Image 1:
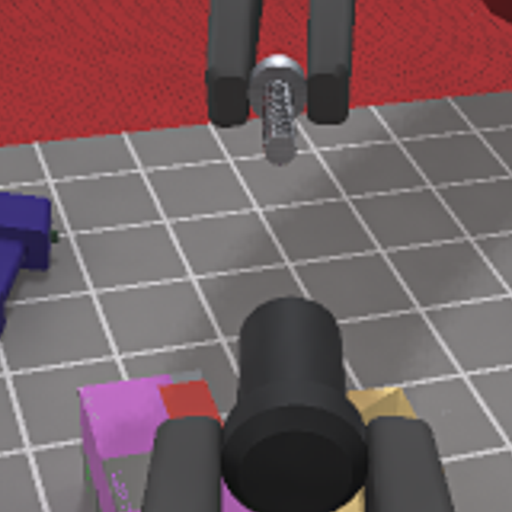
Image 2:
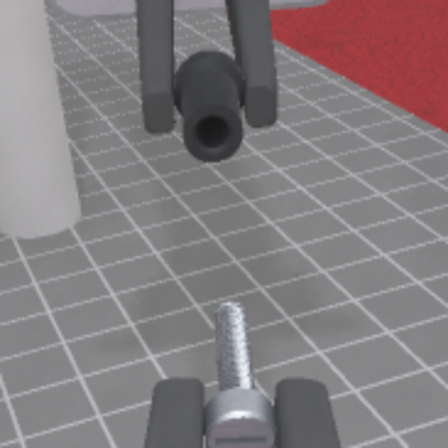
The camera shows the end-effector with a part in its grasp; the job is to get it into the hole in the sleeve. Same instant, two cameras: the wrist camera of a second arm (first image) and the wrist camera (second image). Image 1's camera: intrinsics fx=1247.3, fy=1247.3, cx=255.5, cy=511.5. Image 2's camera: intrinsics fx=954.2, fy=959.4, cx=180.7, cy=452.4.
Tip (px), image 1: (280, 150)
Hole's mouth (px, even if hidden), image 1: (290, 341)
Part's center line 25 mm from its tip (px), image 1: (277, 87)
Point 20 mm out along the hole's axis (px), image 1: (286, 253)
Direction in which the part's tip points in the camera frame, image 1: [0.00, 0.63, -0.78]
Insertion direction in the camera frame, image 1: [0.00, 0.65, -0.76]
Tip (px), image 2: (230, 314)
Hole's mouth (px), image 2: (213, 134)
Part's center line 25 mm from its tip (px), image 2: (240, 431)
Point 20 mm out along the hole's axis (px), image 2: (217, 186)
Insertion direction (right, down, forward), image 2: [-0.02, -0.69, 0.73]
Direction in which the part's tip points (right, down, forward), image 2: [-0.02, -0.70, 0.71]
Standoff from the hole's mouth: 55 mm
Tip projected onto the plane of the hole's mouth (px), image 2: (214, 145)
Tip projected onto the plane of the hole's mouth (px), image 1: (287, 358)
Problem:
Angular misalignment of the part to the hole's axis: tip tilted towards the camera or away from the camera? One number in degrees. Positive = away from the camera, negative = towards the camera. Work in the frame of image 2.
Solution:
-1
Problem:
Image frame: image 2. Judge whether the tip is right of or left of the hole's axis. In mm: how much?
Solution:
0 mm
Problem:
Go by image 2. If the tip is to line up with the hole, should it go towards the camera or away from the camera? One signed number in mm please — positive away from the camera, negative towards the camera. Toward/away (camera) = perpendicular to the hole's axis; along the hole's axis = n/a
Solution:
-2
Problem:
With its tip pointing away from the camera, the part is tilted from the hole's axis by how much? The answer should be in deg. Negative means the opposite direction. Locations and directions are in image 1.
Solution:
-1
